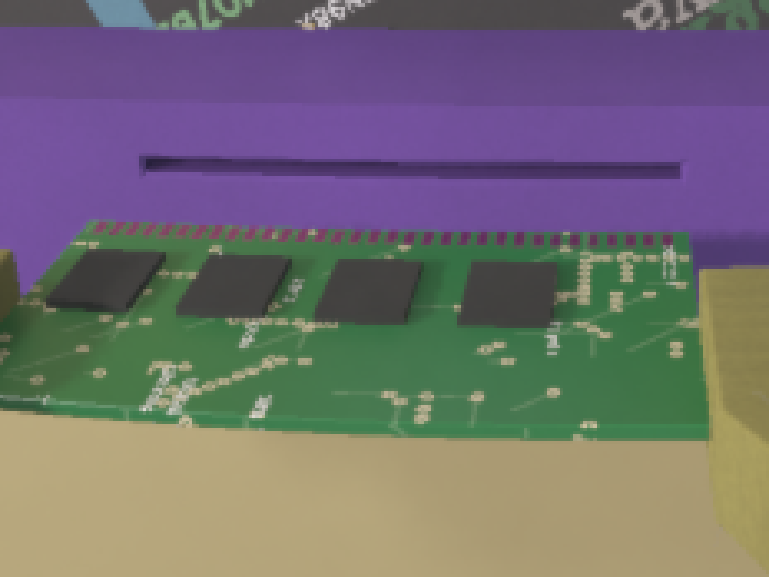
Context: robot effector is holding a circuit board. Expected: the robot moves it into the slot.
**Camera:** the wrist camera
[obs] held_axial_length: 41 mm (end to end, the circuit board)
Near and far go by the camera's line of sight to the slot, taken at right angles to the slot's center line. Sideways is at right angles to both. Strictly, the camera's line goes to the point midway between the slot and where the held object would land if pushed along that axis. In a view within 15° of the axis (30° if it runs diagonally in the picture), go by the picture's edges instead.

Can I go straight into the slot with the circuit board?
Yes. It's lined up and straight, so push it straight in.
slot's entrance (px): (405,172)
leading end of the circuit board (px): (379,236)
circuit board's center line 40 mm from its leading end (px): (305,421)
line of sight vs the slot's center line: 23°
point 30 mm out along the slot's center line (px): (364,274)
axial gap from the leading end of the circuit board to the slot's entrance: 20.2 mm
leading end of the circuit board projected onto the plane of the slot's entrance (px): (405,171)
